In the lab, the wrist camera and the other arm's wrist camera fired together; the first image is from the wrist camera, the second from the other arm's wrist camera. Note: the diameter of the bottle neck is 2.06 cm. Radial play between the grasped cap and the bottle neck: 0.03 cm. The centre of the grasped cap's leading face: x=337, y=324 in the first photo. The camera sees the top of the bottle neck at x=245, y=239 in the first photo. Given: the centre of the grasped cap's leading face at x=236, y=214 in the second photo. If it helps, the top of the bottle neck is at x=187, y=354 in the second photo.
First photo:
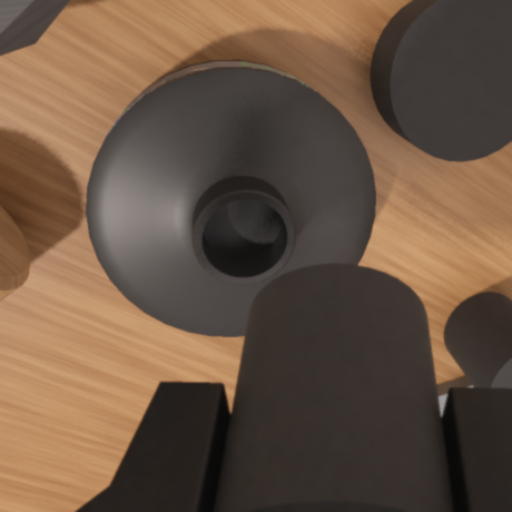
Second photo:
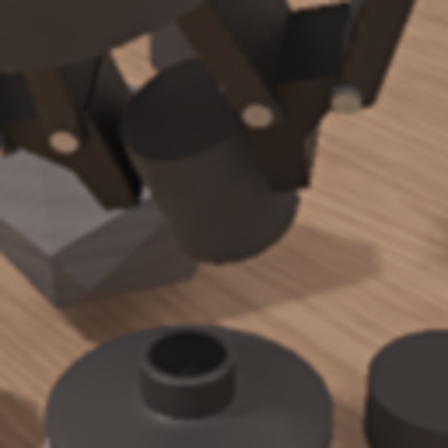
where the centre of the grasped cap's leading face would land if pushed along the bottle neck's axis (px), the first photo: x=297, y=231
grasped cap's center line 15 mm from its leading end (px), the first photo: x=335, y=421
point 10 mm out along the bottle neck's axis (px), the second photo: x=186, y=315
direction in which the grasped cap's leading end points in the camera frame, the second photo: [0.37, 0.54, 0.75]
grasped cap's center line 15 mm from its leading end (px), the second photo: x=212, y=162
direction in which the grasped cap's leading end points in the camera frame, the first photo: [0.01, -0.64, 0.77]
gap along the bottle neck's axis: 35 mm
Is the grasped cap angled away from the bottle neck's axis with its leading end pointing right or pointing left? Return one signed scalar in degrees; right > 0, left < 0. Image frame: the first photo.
18.2
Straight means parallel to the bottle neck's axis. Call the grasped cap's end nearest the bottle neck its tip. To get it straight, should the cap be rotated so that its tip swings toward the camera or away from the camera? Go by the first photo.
Away from the camera
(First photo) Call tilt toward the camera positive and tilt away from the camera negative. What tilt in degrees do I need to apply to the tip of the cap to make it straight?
-16.5°
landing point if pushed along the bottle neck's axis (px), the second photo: x=235, y=358
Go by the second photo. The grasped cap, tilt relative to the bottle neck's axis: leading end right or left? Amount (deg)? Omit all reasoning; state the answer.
18.3 deg right
